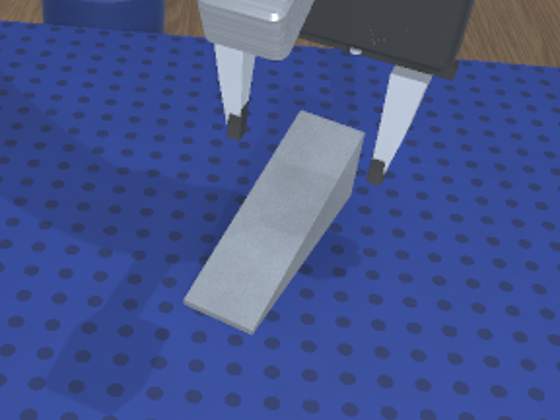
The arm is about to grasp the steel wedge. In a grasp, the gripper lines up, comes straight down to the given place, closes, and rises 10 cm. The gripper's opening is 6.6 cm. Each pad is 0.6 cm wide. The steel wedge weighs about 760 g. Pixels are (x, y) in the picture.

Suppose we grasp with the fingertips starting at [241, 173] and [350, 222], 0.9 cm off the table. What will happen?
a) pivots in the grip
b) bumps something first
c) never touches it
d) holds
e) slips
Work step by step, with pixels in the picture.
Way in: clear.
The fingers overlap it by 2.6 cm from their tips.
Width at the pads: 3.6 cm
Once gripped, the pads press on it about 5° from head-on.
Weight: about 760 g
Center of mass: [291, 205], 1.3 cm horizontally from the middle of where it's gripped
The pads can hold that.
Answer: d
